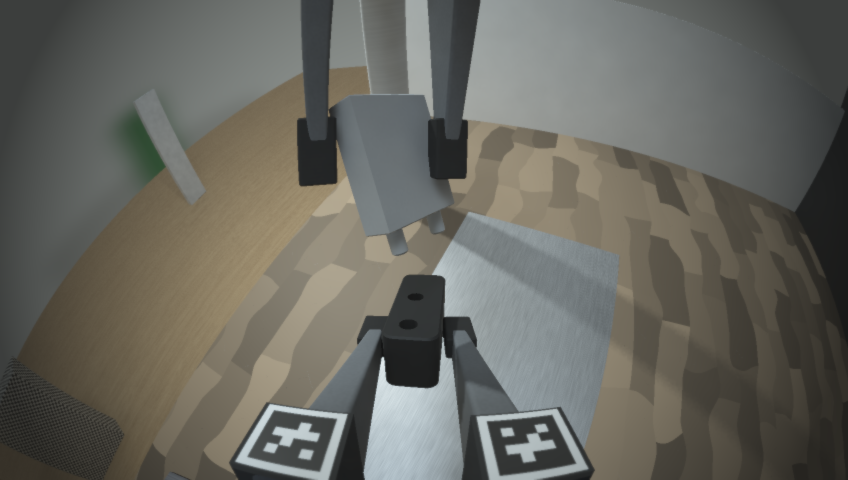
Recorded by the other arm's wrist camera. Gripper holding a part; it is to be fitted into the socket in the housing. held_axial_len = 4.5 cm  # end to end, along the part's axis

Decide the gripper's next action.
Tilt the part's rear end 15° right and 4° toward the camera, pivoting on its tip. Roll it 33° counterclockwise, as seen from its rear end. Shift the part 3.0 mm left. Then guide it straight in.

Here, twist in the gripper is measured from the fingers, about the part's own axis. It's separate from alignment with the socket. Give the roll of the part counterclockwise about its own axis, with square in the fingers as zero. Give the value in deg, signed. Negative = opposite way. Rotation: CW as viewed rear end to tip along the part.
29
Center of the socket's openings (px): (412, 309)
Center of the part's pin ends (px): (420, 242)
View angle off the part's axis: 77°
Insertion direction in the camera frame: [0.00, 0.95, 0.32]
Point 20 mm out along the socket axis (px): (411, 253)
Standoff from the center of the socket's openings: 23.6 mm
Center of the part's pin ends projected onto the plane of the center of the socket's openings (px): (421, 309)
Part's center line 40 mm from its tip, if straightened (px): (420, 109)
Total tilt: 16°
